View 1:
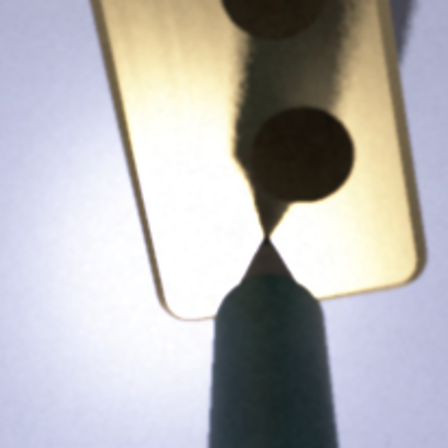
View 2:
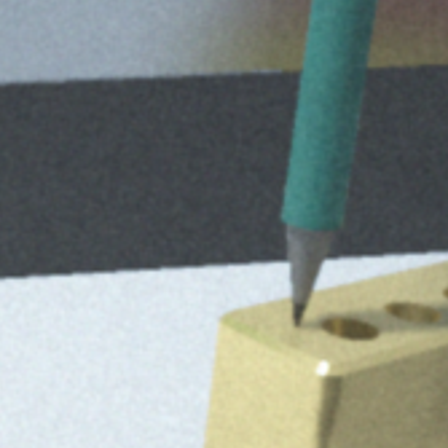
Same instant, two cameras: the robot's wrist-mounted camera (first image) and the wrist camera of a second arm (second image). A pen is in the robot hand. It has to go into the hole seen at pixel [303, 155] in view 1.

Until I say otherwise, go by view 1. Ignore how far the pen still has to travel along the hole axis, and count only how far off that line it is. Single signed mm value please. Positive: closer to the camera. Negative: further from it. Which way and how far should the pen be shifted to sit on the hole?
9
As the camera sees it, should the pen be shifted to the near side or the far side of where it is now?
the near side
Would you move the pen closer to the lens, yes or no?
Yes
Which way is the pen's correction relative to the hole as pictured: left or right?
Right
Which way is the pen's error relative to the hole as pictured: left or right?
Left
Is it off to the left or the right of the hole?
left
